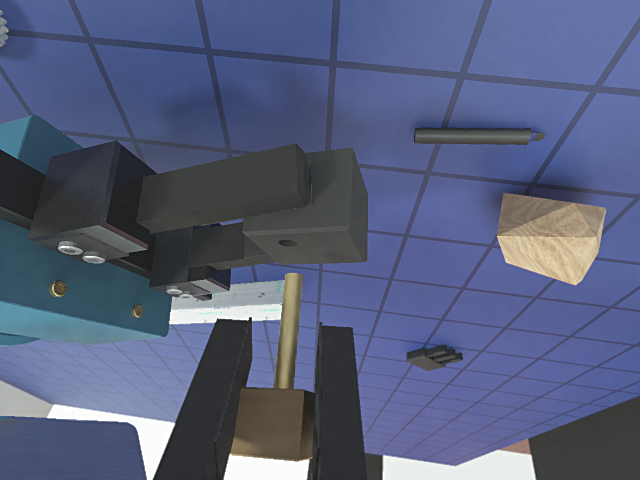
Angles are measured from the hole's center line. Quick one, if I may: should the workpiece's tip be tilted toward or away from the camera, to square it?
Toward

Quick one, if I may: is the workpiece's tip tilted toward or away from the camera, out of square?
Away

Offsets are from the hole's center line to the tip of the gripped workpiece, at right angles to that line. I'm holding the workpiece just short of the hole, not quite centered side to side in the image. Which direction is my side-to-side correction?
Leftward.
